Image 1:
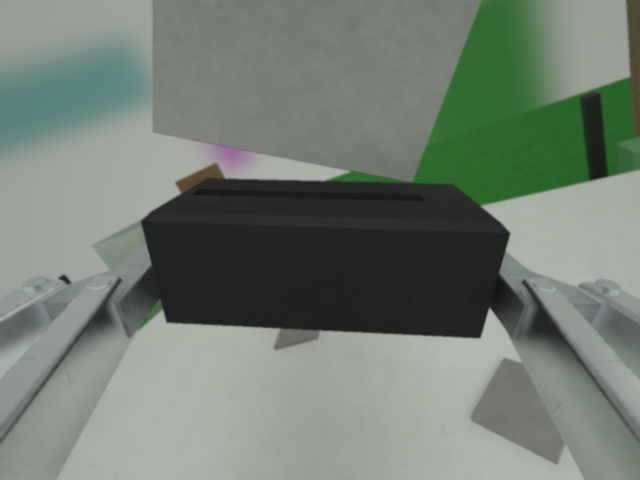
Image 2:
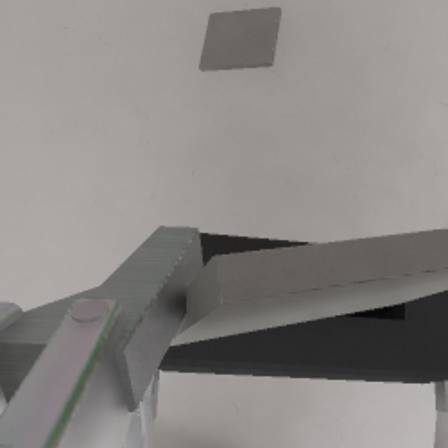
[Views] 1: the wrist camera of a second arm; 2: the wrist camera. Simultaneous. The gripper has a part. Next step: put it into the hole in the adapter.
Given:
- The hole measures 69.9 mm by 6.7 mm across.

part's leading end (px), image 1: (296, 157)
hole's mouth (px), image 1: (306, 194)
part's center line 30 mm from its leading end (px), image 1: (321, 30)
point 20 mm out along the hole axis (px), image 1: (306, 125)
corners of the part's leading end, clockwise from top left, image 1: (152, 132), (159, 127), (402, 176), (411, 183)
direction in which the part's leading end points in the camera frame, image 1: [-0.24, 0.87, 0.44]
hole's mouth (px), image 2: (294, 301)
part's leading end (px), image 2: (288, 312)
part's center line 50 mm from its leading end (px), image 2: (361, 282)
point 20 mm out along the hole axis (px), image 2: (300, 288)
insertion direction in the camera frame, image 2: [-0.19, 0.29, 0.94]
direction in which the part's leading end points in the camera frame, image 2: [-0.41, 0.25, 0.88]
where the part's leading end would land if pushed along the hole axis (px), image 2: (286, 319)
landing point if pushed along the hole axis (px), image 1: (297, 199)
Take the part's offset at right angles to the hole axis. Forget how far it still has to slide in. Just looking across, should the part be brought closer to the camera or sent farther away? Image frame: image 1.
farther away
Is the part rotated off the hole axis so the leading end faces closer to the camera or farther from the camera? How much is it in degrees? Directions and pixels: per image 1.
farther, 3 deg
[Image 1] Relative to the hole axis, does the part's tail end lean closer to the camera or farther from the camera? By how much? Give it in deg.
closer, 3 deg
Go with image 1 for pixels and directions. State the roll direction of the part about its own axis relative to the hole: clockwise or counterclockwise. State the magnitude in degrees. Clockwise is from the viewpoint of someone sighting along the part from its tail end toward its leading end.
counterclockwise, 15 deg
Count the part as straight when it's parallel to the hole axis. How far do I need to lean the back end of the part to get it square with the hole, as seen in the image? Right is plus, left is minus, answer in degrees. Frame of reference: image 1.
-13°
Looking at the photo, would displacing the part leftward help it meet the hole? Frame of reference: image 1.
No
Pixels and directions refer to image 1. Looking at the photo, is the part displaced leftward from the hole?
Yes
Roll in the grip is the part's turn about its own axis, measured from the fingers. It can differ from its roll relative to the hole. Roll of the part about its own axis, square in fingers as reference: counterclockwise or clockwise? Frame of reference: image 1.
counterclockwise
